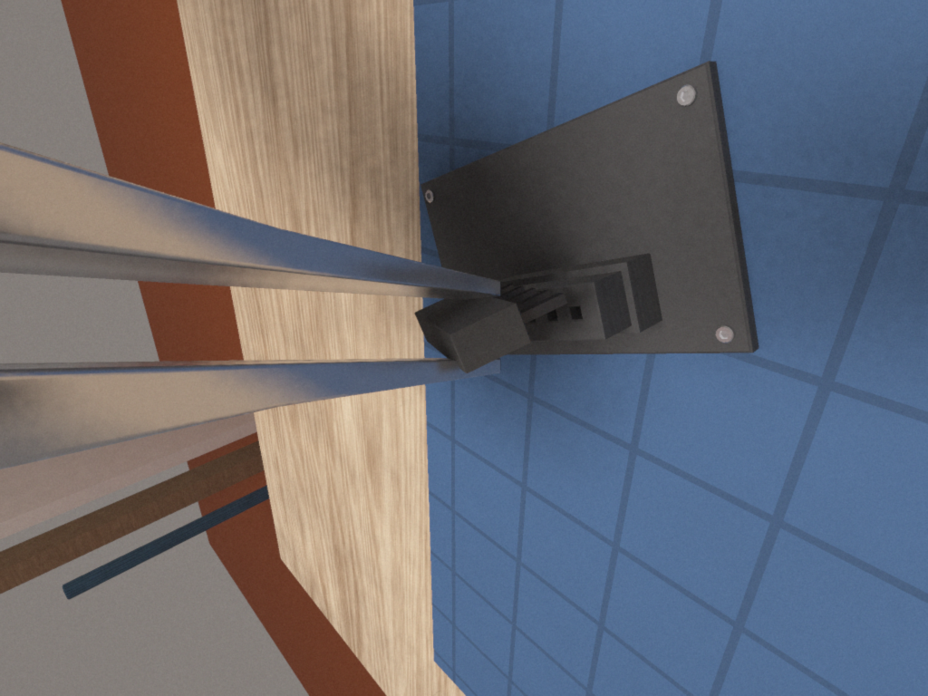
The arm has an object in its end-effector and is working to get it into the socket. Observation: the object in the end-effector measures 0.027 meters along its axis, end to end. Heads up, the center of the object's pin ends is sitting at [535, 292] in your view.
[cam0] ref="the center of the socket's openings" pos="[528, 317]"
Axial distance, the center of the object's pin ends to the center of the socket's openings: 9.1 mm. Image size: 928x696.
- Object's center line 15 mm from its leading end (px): [481, 317]
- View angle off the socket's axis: 44°
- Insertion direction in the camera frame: [0.72, -0.31, 0.62]
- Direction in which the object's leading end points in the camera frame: [0.89, -0.43, 0.17]
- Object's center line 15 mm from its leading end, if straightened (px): [493, 308]
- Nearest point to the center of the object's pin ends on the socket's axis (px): [506, 326]
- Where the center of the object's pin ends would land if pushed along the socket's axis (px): [557, 283]

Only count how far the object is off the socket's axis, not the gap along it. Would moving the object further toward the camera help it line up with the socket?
No

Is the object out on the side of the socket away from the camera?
No

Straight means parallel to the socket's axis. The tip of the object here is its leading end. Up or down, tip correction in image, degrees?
Down 4°

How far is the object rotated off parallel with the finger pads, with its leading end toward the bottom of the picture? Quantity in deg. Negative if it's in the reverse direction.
-25

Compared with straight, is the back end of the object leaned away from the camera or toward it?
Away from the camera

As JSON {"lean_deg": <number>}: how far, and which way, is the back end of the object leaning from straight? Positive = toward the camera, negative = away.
{"lean_deg": -28}
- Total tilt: 29°
